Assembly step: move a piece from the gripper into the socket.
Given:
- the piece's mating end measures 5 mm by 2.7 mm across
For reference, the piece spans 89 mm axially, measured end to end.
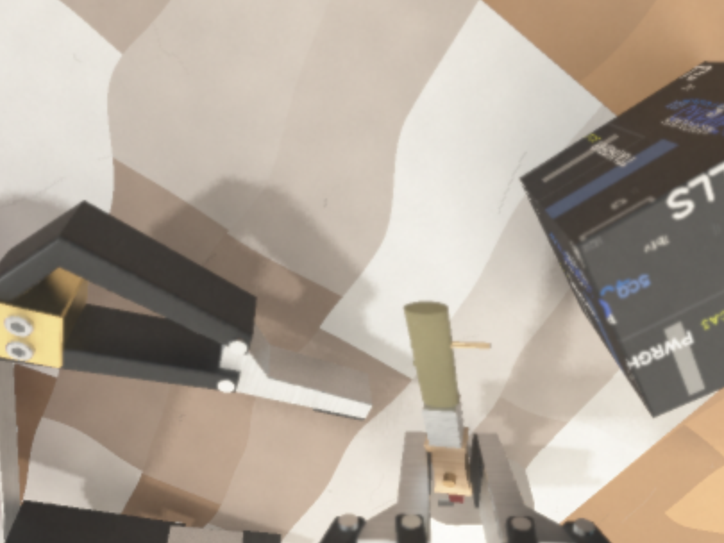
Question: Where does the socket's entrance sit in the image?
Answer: (445, 502)
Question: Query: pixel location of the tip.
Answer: (457, 500)
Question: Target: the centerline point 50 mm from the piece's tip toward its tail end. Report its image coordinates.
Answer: (443, 414)
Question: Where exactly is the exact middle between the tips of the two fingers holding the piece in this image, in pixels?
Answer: (449, 453)
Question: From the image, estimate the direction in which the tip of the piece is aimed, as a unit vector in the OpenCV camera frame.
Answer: [0.15, 0.64, 0.76]
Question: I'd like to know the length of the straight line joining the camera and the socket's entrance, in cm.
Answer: 18.7 cm
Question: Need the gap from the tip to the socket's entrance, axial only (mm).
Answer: 2.6 mm
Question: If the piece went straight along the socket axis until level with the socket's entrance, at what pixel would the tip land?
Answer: (456, 505)
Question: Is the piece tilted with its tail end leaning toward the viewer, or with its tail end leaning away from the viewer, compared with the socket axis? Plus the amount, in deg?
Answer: toward, 16 deg
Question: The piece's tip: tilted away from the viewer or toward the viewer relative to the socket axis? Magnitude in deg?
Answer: away, 16 deg
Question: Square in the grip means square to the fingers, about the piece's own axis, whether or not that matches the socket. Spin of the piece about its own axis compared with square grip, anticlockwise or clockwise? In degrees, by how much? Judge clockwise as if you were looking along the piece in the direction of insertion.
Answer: Unclear from this view: probably between 19 deg clockwise and 22 deg anticlockwise. I'd look again from closer, or from another side.
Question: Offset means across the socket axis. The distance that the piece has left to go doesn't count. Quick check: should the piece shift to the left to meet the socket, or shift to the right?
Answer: It should shift to the left.
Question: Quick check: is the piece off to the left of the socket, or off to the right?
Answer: It's off to the right.
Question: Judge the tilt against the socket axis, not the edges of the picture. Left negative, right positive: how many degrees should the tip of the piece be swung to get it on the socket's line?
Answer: -6°
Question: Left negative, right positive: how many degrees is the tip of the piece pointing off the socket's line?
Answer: 6°
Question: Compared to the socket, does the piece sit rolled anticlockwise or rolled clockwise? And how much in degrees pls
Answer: Can't tell exactly from this view: somewhere between 38 deg clockwise and 3 deg anticlockwise. I'd look again from closer, or from another side.
